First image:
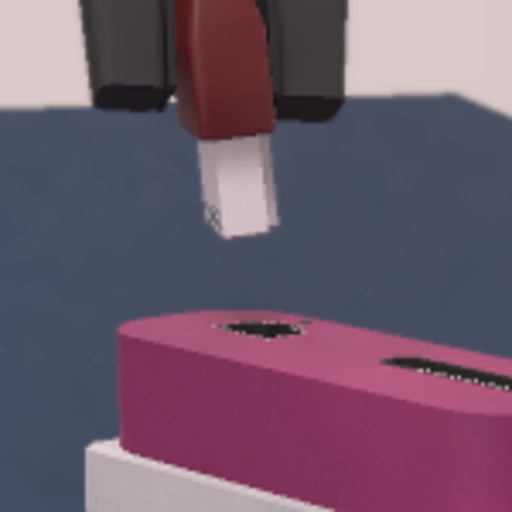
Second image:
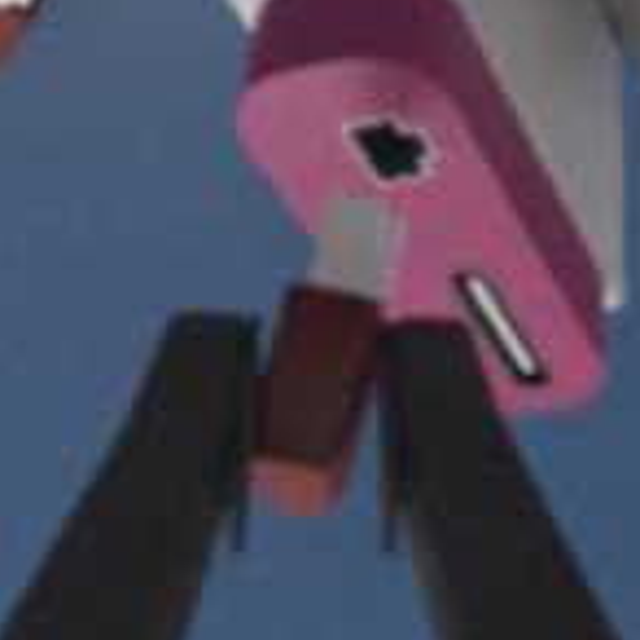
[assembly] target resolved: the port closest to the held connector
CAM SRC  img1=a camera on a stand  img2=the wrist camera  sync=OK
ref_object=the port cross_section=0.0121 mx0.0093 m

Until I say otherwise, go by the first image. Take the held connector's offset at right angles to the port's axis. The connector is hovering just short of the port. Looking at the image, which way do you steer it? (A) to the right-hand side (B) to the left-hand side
A
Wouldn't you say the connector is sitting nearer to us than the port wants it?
No
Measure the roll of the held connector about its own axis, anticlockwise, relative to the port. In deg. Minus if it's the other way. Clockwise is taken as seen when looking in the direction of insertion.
-26
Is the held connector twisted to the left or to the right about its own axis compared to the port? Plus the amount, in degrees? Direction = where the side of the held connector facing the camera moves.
Left, 26°
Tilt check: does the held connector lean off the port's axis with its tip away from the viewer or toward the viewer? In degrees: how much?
Away, 4°
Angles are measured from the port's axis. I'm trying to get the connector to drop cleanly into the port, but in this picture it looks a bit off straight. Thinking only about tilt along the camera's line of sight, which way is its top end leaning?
Toward the camera
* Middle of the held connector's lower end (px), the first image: [237, 228]
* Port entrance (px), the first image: [260, 330]
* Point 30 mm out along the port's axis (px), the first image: [256, 126]
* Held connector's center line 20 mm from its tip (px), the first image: [222, 95]
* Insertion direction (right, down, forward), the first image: [0.04, 1.00, 0.09]
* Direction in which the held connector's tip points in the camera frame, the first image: [0.13, 0.98, 0.14]
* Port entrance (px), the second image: [386, 151]
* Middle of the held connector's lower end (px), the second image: [359, 220]
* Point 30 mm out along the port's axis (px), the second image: [364, 343]
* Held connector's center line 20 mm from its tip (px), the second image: [325, 359]
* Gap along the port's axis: 15 mm
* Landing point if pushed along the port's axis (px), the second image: [370, 131]
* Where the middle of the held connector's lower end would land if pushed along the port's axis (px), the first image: [239, 326]
